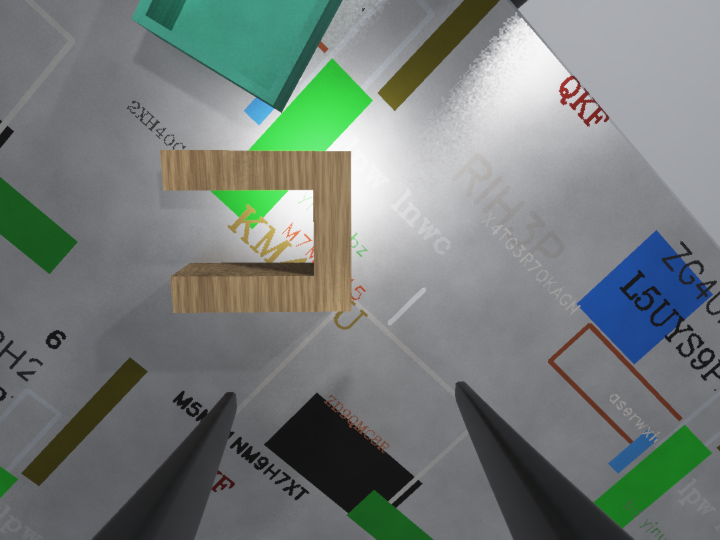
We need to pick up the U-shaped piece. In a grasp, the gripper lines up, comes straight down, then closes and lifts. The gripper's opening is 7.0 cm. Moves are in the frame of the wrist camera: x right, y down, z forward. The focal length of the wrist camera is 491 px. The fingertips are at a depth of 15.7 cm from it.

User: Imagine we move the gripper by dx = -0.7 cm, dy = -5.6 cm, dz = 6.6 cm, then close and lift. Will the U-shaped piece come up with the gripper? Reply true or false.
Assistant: true

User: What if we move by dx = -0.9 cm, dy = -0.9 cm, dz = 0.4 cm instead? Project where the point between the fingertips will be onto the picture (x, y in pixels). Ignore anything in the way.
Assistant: [318, 364]

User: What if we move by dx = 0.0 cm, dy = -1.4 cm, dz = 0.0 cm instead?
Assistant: [346, 350]

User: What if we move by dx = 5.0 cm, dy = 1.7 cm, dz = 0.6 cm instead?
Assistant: [498, 440]

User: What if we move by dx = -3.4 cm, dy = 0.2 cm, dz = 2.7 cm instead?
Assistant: [257, 381]
